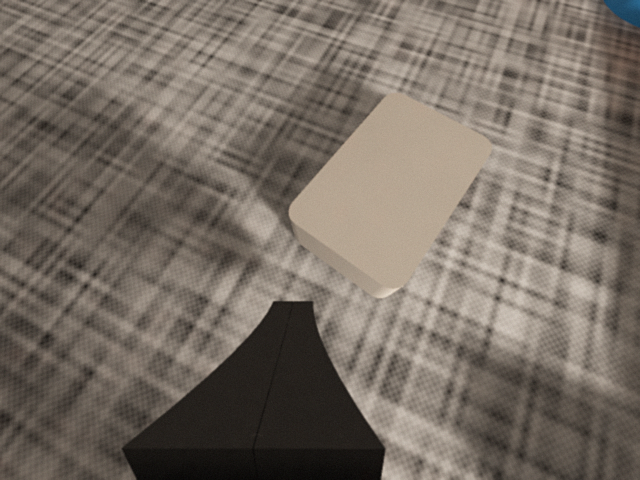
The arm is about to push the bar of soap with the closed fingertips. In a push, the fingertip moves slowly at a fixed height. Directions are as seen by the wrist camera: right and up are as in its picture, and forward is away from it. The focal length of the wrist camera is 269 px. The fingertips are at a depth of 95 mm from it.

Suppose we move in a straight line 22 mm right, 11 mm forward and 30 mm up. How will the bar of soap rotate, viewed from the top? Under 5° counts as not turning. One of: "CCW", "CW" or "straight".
straight

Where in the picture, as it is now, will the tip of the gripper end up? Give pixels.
(352, 228)

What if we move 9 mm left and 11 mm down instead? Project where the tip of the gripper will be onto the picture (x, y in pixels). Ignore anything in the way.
(269, 344)

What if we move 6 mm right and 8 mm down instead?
(310, 335)

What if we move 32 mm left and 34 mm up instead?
(203, 217)

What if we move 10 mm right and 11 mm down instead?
(322, 344)
